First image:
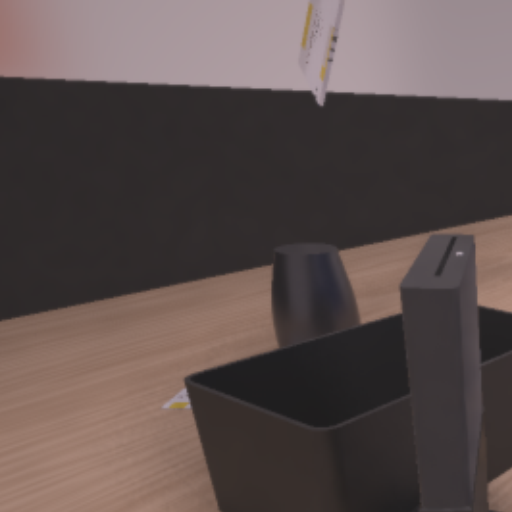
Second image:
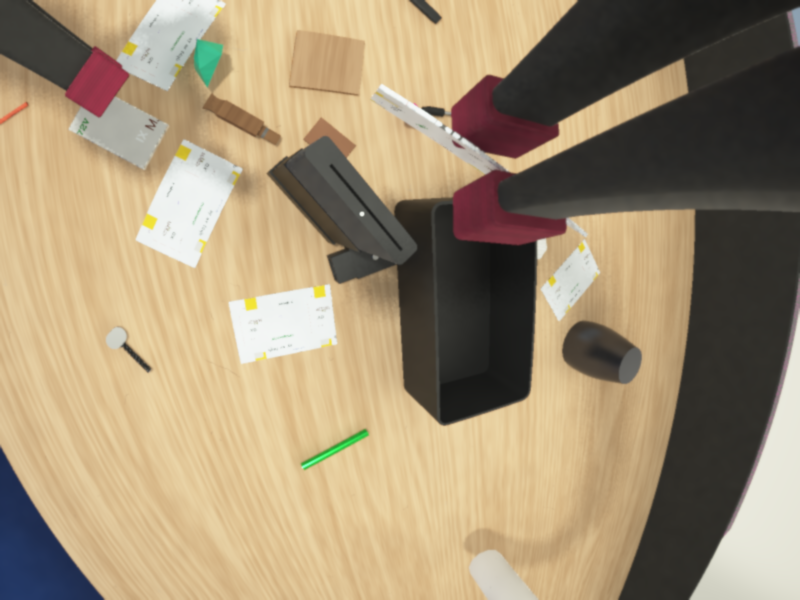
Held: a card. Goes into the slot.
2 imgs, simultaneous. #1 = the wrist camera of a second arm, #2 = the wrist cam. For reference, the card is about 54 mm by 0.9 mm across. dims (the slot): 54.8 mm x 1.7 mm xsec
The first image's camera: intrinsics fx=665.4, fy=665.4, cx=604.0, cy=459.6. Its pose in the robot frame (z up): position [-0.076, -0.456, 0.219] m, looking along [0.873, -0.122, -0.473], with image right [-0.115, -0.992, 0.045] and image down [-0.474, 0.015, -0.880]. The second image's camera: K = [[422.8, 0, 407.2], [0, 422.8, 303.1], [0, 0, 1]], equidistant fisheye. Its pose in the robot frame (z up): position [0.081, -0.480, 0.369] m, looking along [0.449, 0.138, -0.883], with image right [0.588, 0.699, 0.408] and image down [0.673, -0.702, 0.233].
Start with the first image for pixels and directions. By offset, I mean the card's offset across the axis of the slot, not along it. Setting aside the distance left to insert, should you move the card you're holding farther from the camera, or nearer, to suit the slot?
Farther

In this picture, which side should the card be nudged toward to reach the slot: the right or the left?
It should be nudged toward the right.

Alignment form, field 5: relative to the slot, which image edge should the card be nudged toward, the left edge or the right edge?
Right edge

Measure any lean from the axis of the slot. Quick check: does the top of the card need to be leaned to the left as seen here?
Yes.

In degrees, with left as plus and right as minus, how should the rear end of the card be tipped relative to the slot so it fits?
+20.1°

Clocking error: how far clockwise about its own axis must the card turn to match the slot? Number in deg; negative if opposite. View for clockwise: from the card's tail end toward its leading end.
19.6

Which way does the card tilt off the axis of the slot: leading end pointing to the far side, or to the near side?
Far side

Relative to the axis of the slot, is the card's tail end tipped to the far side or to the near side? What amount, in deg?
6.4° to the near side

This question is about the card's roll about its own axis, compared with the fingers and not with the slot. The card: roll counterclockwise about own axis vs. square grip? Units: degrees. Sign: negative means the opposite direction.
-29.9
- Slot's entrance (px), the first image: [446, 254]
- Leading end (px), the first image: [308, 82]
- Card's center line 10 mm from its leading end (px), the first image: [317, 36]
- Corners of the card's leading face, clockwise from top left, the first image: [298, 64], [301, 65], [322, 105], [317, 103]
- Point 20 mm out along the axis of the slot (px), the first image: [442, 180]
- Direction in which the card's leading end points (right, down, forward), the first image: [-0.40, 0.81, 0.43]
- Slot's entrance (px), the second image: [367, 208]
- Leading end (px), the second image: [429, 136]
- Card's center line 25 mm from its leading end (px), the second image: [440, 140]
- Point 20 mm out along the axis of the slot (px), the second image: [382, 209]
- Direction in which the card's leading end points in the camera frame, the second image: [-0.11, -0.44, 0.89]
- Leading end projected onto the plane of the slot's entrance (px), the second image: [389, 146]
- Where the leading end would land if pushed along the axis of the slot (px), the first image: [334, 263]

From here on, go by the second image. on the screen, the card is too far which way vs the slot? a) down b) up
b
